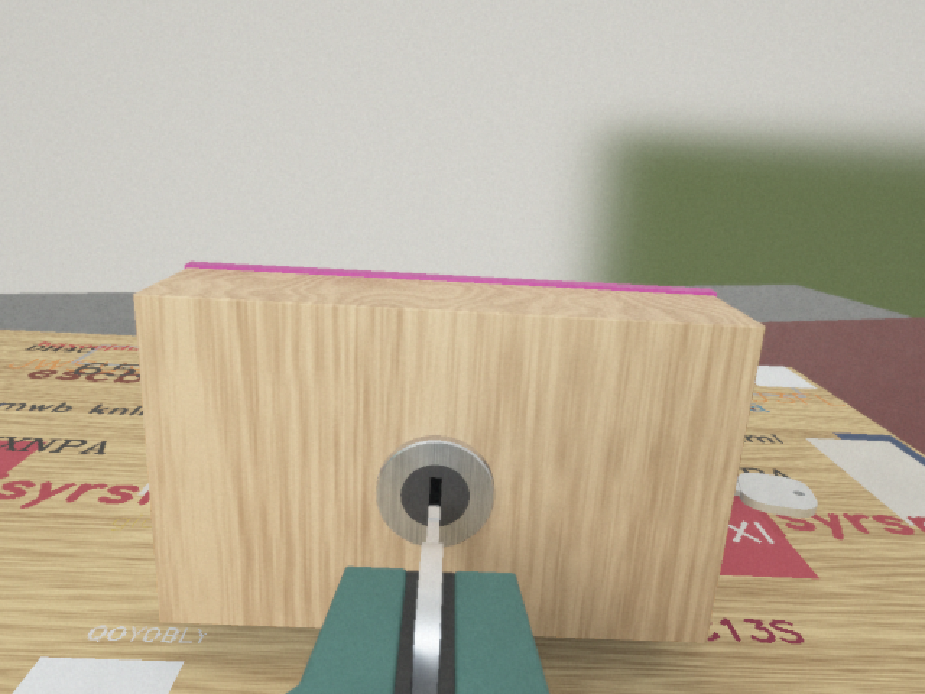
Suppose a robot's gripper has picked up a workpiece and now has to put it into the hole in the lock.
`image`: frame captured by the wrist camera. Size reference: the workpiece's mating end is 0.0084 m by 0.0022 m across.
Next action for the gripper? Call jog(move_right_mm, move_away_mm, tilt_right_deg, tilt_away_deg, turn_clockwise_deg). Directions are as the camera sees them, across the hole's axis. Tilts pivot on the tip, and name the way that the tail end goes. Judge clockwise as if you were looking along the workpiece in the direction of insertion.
jog(0.0, 0.0, 0, 0, 0)

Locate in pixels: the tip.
x=434, y=511

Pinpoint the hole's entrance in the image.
x=435, y=496

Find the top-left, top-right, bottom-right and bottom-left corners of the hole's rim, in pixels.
x=430, y=477, x=442, y=477, x=440, y=515, x=428, y=514

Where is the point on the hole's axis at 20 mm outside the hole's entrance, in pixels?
x=432, y=550

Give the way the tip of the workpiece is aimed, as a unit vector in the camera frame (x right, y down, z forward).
[-0.01, -0.28, 0.96]

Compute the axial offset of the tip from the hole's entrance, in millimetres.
6

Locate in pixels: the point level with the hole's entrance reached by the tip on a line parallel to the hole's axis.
x=435, y=496

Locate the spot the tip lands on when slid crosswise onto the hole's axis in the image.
x=434, y=511
